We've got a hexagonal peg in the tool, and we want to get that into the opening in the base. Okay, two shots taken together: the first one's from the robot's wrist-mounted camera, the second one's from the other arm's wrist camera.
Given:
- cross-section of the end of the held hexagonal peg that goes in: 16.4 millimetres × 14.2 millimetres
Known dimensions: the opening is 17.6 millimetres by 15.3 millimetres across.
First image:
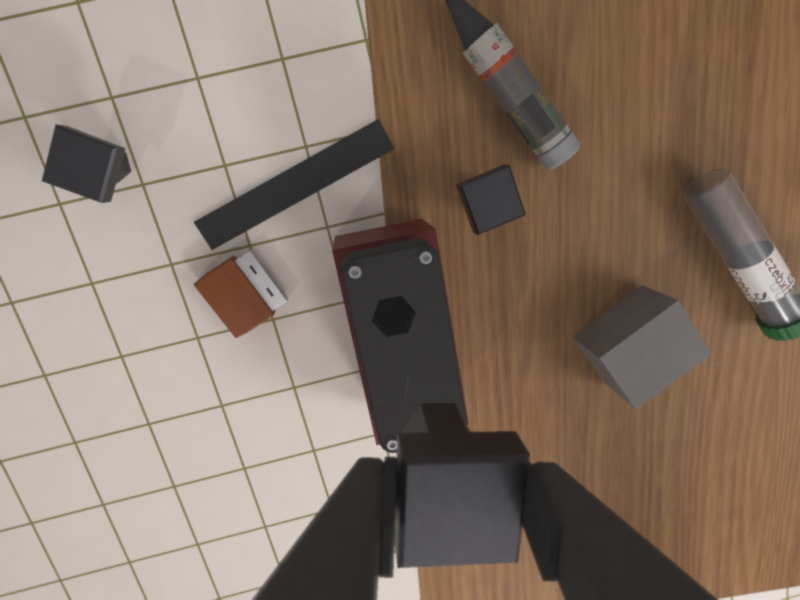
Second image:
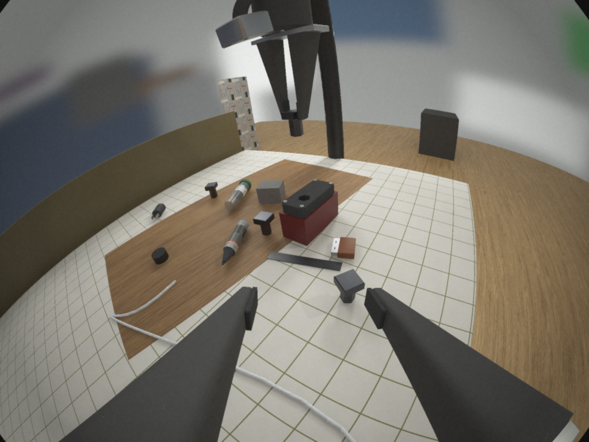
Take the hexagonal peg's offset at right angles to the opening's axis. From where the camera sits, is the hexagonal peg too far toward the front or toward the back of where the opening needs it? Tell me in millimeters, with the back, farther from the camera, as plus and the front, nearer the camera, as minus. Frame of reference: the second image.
+4.3 mm
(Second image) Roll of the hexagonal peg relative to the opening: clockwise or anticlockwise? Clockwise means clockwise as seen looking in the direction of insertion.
clockwise
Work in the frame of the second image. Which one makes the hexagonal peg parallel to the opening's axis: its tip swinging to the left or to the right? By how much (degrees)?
0.0°
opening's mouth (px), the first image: [393, 316]
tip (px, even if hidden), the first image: [435, 428]
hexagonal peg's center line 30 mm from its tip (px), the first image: [461, 508]
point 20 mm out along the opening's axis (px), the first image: [398, 332]
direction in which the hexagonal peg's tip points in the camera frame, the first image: [-0.10, -0.25, 0.96]
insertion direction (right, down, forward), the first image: [-0.10, -0.25, 0.96]
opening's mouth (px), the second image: [304, 197]
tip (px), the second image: [297, 135]
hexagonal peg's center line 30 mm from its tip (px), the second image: [294, 111]
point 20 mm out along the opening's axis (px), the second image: [302, 184]
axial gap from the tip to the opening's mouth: 85.5 mm
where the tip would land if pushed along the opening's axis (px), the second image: [304, 196]
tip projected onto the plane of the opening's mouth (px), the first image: [401, 323]
